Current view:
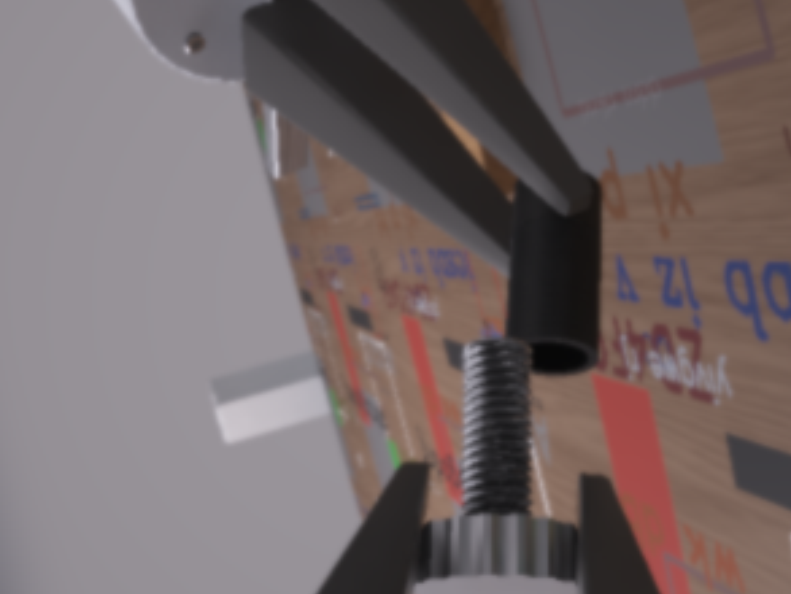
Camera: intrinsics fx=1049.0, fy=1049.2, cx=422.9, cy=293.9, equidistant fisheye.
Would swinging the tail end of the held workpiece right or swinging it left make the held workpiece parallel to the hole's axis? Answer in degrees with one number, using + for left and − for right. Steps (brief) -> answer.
Tip at (497, 348)
30 mm back along its center line: (496, 553)
If it were straight, that would be at (481, 552)
The difference has a component of 15.2 px right
At about 7.48 px/mm, that's 15.2 / 7.48 = 2.0 mm
Its tail end leans asin(2.0 / 30) = 4° that way, so its tip points left
Final answer: 4

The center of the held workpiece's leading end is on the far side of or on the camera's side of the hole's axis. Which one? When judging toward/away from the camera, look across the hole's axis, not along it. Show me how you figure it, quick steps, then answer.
Tip at (497, 348), hole at (551, 357)
Gap along the axis ≈ 2.3 mm
Pushed straight in, it lands at (498, 333)
Its miss has a component of 20.8 px towards the camera
Scale that way ≈ 2.77 px/mm
Offset = 20.8 / 2.77 = 7.5 mm
Final answer: Camera's side

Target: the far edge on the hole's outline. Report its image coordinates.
(549, 372)

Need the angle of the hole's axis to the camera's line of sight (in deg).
66

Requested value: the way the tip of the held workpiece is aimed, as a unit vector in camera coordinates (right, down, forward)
[0.03, -0.90, 0.44]

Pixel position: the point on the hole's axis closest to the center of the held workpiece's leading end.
(550, 372)
